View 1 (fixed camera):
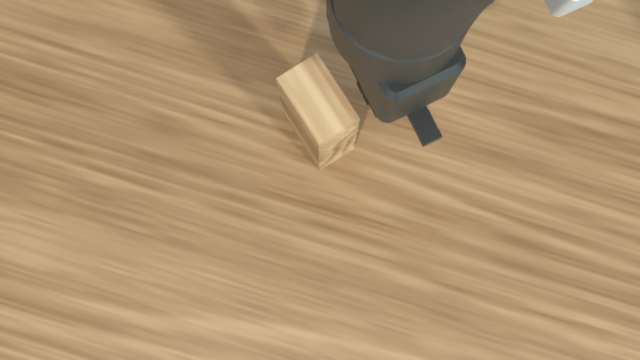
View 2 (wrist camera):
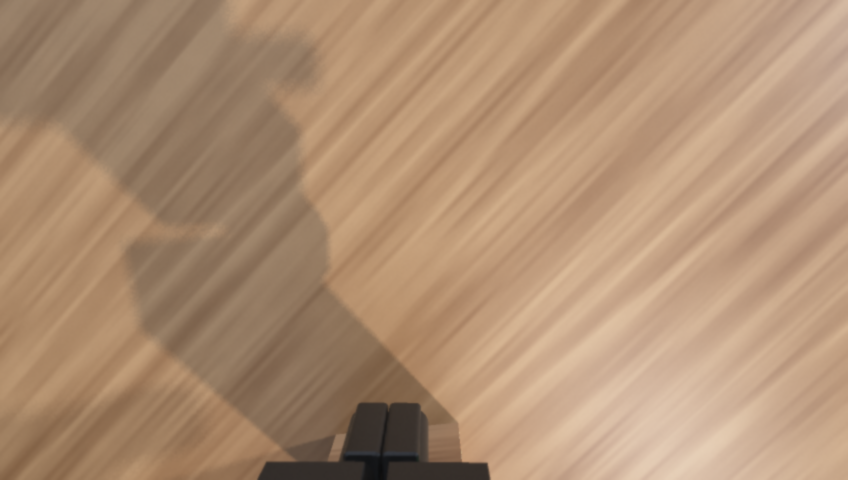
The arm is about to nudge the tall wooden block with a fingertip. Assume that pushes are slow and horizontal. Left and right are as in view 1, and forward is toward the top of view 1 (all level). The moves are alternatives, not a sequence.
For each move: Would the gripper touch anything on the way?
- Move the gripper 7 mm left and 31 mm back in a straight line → Yes
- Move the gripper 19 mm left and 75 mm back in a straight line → Yes
